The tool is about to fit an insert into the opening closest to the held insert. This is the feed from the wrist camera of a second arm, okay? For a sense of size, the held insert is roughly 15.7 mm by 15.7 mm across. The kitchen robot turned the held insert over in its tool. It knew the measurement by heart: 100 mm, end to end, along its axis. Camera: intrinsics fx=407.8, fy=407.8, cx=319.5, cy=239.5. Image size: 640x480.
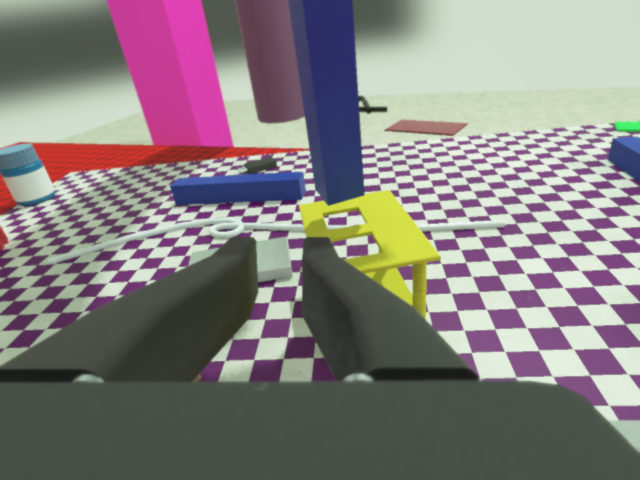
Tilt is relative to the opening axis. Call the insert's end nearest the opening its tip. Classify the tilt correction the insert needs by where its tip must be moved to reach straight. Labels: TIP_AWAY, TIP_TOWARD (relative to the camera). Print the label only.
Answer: TIP_TOWARD
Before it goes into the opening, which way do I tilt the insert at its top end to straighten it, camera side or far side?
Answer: Far side
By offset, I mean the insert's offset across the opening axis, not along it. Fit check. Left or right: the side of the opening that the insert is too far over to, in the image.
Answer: Left
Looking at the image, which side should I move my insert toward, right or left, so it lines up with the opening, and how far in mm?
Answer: Right, 0.9 mm
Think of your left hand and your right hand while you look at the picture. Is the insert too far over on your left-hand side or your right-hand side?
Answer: It's too far over on the left-hand side.
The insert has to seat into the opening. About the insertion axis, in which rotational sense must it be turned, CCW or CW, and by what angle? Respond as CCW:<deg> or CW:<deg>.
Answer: CW:11
